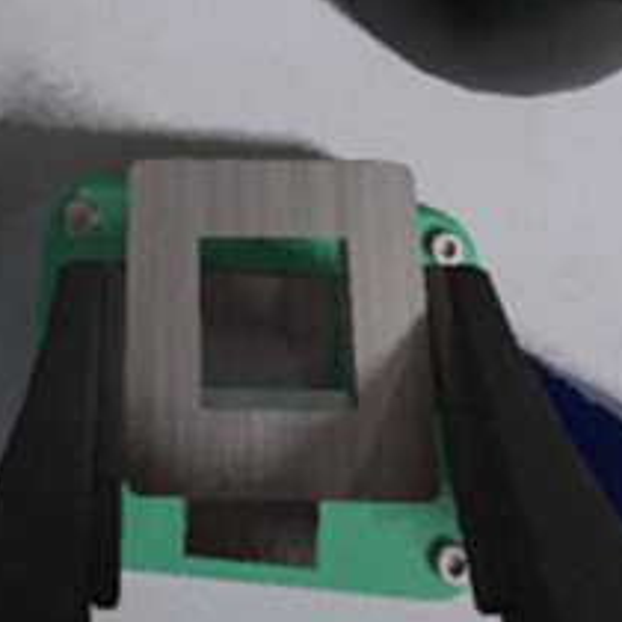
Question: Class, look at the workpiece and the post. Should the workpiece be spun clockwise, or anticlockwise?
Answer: clockwise
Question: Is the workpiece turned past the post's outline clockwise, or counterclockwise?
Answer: counterclockwise
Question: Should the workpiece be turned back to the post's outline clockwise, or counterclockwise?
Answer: clockwise
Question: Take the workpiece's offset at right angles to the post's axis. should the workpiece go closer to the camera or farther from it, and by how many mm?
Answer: farther from the camera, 17 mm
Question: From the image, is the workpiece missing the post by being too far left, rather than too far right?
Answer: No
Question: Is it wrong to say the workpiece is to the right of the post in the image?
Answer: No
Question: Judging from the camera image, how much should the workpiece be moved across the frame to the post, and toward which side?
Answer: 7 mm toward the left
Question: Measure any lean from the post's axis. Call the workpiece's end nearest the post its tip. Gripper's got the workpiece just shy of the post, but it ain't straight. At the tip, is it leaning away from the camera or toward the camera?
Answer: Away
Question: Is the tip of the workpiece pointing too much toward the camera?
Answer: No
